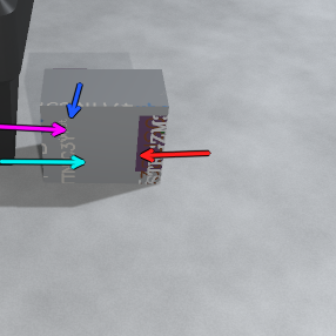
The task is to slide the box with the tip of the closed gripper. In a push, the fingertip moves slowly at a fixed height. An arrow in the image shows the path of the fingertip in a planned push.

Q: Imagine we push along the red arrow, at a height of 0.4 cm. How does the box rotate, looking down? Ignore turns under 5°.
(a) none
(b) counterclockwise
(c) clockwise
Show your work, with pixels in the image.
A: The push goes from (208, 153) to (142, 155).
In the image, it goes mostly left.
The center of mass is at (102, 126). Projected to the push's height, it's at (101, 156).
The push's line passes through the center of mass.
Pushing left, through the center of mass, slides it with almost no turn.
Answer: a
